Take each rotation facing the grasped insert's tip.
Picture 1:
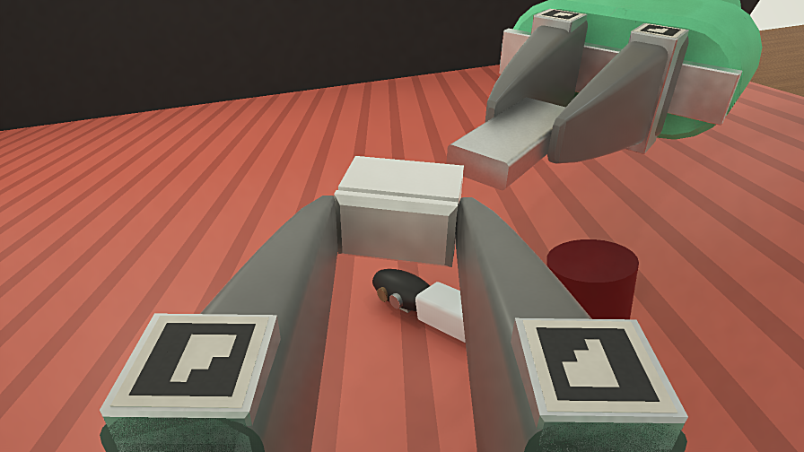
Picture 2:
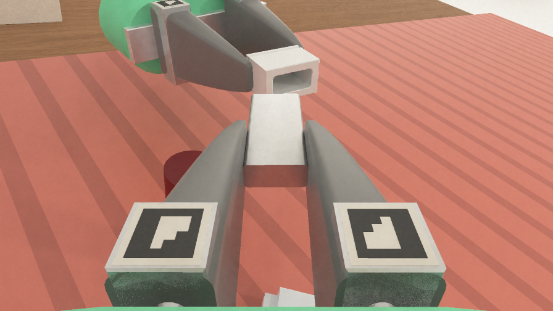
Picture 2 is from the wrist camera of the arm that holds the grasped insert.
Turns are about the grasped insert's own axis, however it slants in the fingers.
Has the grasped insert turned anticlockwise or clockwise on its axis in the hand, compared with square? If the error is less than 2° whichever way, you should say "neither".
neither

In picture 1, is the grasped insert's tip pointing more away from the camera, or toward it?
toward

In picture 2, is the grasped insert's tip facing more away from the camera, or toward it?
away
